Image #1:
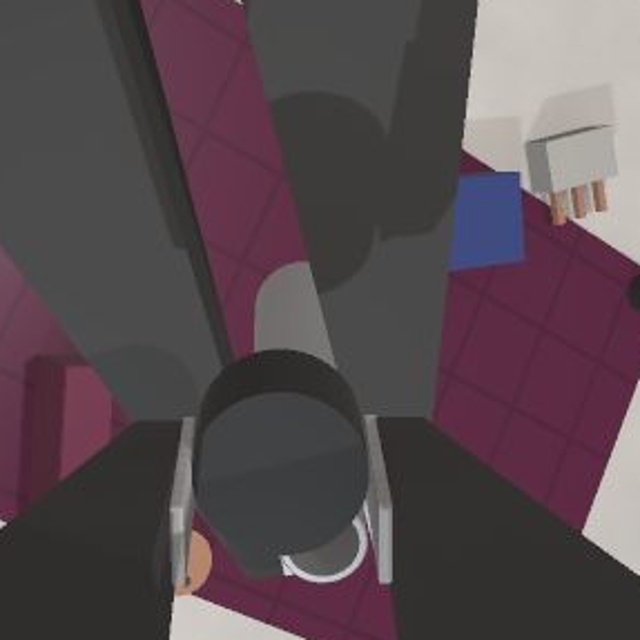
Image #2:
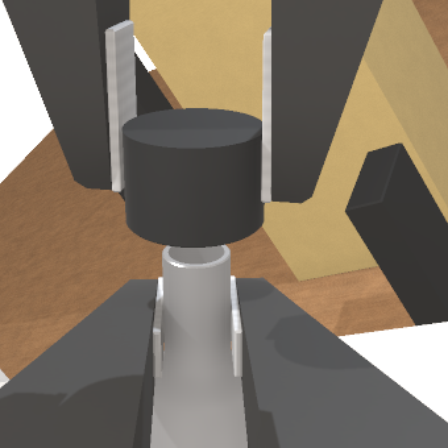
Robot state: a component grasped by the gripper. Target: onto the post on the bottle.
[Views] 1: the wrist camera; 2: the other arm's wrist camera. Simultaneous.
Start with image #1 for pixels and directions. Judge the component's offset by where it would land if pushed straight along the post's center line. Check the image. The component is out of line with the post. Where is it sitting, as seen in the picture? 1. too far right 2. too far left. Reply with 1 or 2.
2
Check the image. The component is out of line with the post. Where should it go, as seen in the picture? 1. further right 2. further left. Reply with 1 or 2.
1
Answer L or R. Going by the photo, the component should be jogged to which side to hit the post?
R
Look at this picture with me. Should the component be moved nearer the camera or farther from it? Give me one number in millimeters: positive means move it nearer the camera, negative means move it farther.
-22 mm
